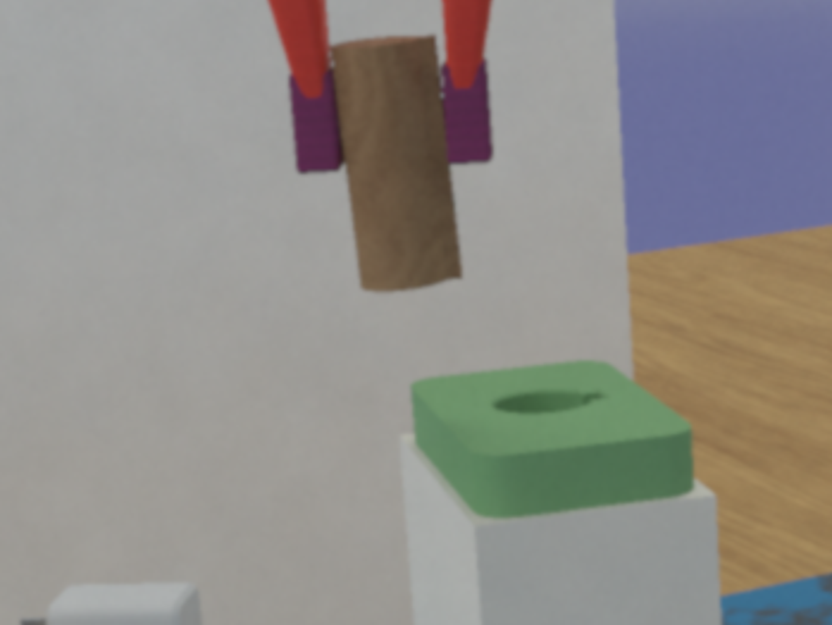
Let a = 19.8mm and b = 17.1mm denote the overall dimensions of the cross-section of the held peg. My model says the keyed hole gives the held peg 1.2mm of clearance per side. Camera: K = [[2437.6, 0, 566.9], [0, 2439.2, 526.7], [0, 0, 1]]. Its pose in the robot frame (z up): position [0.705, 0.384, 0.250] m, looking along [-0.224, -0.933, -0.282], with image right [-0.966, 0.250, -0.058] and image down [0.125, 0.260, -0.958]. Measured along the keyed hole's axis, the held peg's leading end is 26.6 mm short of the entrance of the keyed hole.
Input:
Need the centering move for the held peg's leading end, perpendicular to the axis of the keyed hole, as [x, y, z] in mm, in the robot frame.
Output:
[-25.8, -0.1, 0.0]

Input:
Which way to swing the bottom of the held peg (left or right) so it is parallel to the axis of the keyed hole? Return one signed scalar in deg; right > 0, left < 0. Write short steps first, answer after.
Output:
Bottom at (404, 282)
30 mm back along its center line: (385, 126)
If it were straight, that would be at (392, 125)
The difference has a component of 6.6 px left
At about 5.29 px/mm, that's 6.6 / 5.29 = 1.2 mm
Its top leans asin(1.2 / 30) = 2° that way, so its bottom points right
Final answer: -2

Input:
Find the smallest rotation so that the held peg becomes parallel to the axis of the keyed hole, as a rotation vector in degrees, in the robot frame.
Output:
[0, -2, 0]

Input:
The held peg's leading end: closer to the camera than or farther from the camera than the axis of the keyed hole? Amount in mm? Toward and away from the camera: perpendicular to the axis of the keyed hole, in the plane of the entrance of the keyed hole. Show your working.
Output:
Bottom at (404, 282), keyed hole at (542, 401)
Gap along the axis ≈ 26.6 mm
Pushed straight in, it lands at (414, 416)
Its miss has a component of 6.3 px closer to the camera
Scale that way ≈ 1.19 px/mm
Offset = 6.3 / 1.19 = 5.3 mm
Final answer: Closer, 5.3 mm

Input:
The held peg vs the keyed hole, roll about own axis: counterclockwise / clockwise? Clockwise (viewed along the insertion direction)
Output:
Clockwise

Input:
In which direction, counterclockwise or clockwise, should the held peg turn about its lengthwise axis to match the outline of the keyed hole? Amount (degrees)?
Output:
Counterclockwise, 14°

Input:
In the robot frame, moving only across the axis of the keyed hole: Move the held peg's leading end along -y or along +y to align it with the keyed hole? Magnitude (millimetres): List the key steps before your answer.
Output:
Move right ≈ 25.2 mm, along [-0.98, 0.20, 0.00]
Move farther from the camera ≈ 5.3 mm, along [-0.20, -0.98, 0.00]
y: 25.2 × 0.2 + 5.3 × -0.98 = -0.2 mm
Final answer: -y, 0.2 mm

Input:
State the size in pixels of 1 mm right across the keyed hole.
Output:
5.0

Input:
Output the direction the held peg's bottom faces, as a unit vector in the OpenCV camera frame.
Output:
[0.10, 0.95, 0.29]

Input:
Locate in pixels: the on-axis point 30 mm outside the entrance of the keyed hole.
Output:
(532, 251)
